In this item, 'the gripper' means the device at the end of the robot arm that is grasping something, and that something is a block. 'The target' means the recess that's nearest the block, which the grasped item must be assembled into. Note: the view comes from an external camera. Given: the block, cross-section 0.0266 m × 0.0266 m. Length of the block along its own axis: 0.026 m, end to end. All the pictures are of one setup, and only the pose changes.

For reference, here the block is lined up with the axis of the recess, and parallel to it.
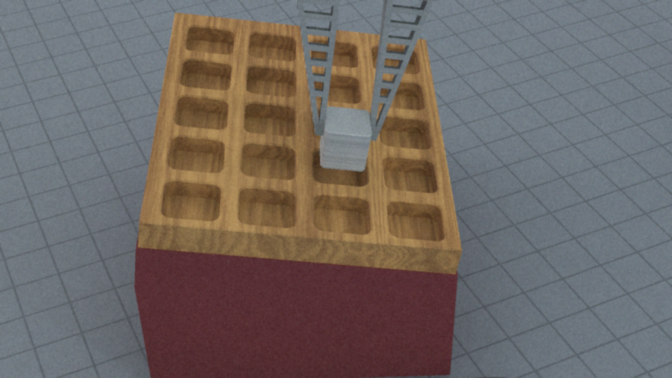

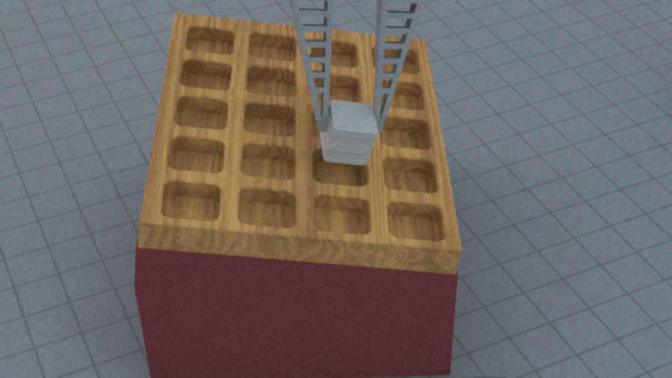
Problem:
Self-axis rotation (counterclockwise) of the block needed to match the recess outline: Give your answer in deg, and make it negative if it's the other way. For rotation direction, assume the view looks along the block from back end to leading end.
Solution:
-6
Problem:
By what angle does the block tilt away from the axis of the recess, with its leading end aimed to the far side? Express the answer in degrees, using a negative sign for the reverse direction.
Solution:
+4
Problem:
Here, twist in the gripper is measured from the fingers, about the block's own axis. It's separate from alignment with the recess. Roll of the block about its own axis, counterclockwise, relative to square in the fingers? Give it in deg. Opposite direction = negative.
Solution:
0
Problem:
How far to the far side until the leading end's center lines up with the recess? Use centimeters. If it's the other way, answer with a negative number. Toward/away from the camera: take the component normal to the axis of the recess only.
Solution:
-0.3

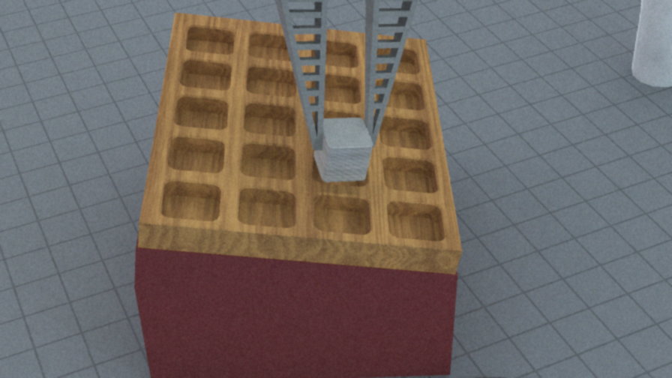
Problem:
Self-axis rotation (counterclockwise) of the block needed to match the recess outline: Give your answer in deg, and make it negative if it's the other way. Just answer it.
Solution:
-12
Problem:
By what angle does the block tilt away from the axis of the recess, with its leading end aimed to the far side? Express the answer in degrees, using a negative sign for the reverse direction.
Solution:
+2
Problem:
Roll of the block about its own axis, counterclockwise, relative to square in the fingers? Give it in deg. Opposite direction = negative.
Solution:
-1
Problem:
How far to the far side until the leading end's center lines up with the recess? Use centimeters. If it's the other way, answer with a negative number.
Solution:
+1.3

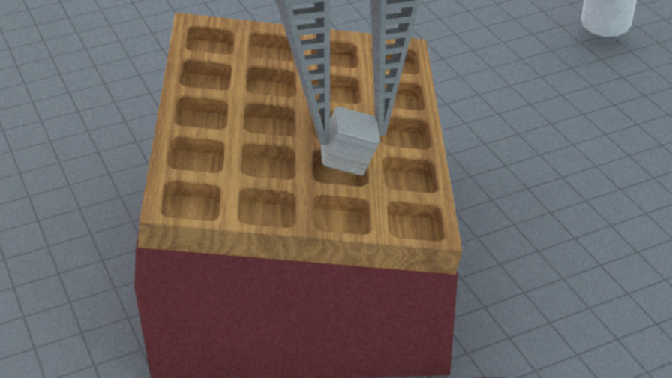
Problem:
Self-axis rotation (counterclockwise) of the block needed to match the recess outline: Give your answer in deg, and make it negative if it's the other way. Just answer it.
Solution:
-2
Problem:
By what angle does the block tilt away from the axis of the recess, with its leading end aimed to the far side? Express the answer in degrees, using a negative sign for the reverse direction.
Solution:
-2
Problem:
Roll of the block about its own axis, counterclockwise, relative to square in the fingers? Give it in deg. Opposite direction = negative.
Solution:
-20
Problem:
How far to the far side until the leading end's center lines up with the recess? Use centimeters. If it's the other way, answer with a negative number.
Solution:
+0.1
